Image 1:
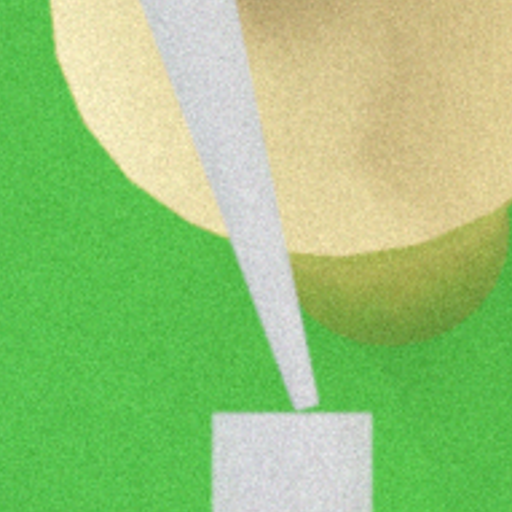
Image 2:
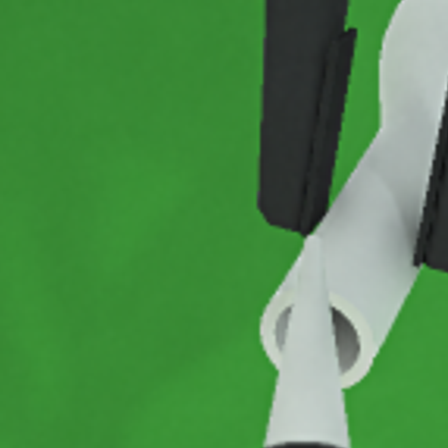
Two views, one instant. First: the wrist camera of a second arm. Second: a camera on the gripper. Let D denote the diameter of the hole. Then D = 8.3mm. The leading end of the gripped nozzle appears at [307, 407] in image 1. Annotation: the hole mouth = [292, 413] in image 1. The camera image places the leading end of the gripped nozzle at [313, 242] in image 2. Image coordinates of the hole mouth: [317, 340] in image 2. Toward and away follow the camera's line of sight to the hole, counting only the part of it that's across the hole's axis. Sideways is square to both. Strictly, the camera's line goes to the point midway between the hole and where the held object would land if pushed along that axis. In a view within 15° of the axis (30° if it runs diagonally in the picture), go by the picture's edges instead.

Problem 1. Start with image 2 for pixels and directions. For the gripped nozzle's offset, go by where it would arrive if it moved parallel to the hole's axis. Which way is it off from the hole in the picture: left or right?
Left
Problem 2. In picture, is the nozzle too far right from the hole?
No
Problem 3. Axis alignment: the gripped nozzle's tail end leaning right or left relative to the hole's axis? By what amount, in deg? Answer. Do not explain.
15 deg right
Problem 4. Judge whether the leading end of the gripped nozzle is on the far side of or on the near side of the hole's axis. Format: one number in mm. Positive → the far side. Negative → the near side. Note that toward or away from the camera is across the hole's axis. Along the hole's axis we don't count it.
-9.1
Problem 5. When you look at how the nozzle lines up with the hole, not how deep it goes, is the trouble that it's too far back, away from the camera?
No
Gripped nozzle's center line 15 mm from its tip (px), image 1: [239, 174]
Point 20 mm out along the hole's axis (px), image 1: [293, 123]
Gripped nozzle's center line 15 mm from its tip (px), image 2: [310, 334]
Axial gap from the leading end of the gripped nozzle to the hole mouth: 0.4 mm
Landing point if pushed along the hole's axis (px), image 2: [314, 240]
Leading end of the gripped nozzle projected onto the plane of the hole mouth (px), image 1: [307, 413]
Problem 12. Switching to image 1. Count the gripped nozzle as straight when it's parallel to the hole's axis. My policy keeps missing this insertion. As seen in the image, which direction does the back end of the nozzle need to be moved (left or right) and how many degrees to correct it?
Right, 16 degrees
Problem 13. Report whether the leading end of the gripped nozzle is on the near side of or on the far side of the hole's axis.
Near side
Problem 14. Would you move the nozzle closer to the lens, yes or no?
No
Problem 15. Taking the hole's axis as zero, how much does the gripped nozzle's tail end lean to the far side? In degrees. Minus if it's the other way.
0
